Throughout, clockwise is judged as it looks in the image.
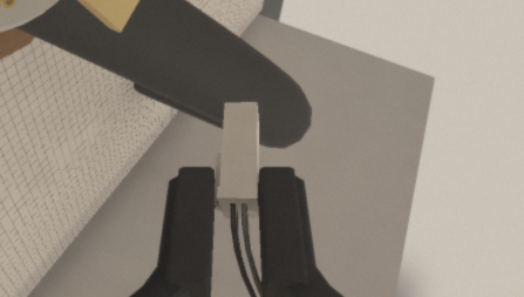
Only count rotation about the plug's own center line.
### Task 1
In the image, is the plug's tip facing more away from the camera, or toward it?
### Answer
Away
